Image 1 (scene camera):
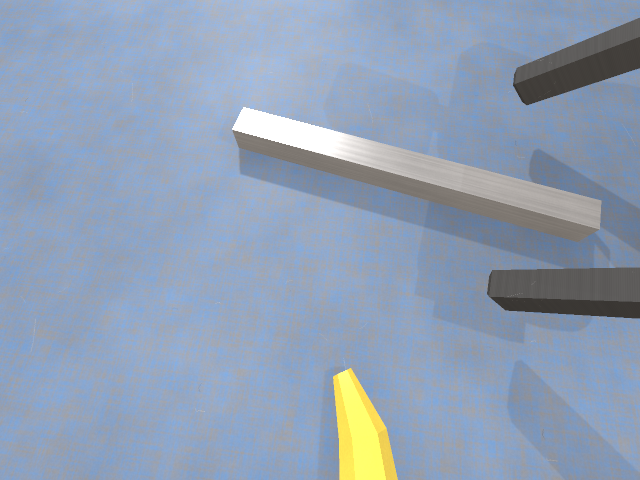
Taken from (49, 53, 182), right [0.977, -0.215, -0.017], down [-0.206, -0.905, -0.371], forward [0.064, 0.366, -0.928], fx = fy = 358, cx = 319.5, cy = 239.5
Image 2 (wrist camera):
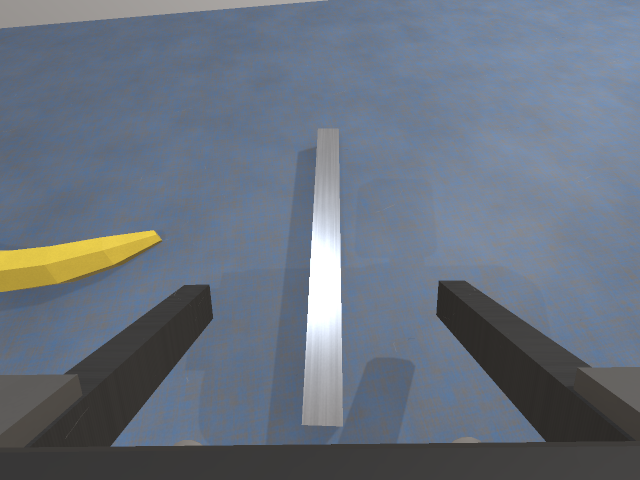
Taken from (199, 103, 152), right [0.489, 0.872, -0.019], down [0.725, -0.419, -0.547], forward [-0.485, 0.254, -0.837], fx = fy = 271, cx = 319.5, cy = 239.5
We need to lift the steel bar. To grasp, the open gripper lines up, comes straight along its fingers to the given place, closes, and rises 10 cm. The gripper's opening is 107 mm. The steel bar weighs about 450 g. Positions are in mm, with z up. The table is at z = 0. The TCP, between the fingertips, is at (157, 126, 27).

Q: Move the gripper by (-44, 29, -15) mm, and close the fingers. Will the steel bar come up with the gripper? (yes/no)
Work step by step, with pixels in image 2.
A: Open fingertips: (244, 229) and (414, 226)
Their height above the table: 13 mm
Way in: clear.
The fingers overlap it by 15 mm from their tips.
Width at the pads: 17 mm
Once gripped, the pads press on it head-on.
Weight: about 450 g
Center of mass: (326, 235)
The pads can hold that.
Answer: yes
